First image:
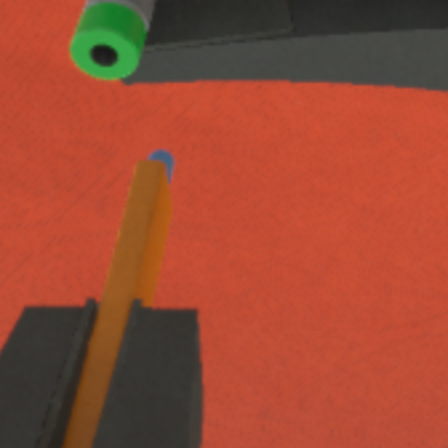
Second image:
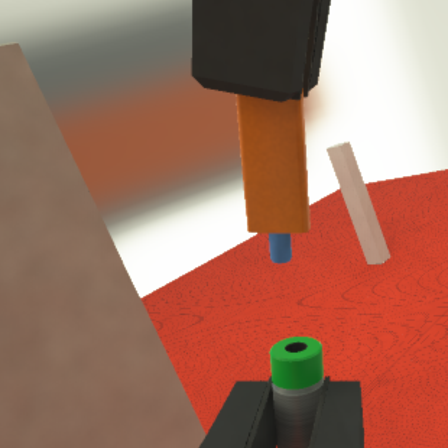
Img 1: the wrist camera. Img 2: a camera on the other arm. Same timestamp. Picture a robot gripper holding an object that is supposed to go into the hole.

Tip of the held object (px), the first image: (162, 157)
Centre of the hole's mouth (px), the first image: (103, 55)
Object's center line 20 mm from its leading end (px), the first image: (134, 274)
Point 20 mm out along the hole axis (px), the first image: (74, 147)
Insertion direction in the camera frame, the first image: [0.01, -0.61, 0.79]
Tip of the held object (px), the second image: (281, 260)
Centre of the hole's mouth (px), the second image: (296, 347)
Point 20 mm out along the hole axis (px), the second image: (290, 254)
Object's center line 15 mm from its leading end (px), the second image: (275, 176)
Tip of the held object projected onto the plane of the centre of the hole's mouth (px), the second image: (289, 380)
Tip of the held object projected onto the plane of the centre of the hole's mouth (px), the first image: (187, 48)
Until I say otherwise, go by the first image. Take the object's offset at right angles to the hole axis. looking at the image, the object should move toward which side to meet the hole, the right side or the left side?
the left side
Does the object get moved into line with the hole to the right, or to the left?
left
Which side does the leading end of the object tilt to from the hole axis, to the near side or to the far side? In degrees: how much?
0°
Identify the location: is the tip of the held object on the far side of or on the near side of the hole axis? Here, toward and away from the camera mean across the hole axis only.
Near side
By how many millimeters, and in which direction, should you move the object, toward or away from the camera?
6 mm away from the camera
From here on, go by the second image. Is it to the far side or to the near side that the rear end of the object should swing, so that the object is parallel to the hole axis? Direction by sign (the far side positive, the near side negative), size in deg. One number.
0
